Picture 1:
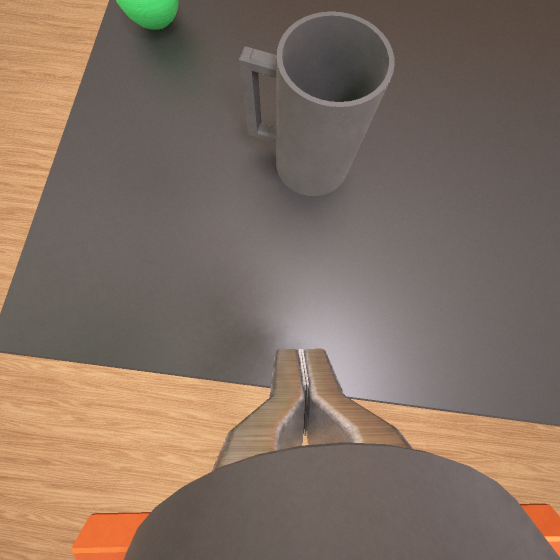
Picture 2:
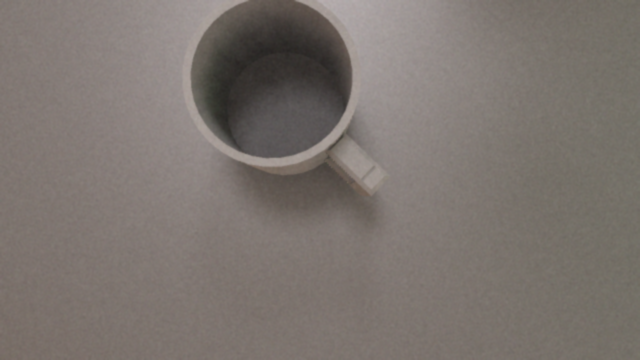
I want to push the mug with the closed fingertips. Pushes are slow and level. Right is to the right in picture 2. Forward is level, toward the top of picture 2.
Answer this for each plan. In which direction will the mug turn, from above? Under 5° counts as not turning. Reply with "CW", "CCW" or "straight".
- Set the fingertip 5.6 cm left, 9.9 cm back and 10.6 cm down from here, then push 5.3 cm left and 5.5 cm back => CCW
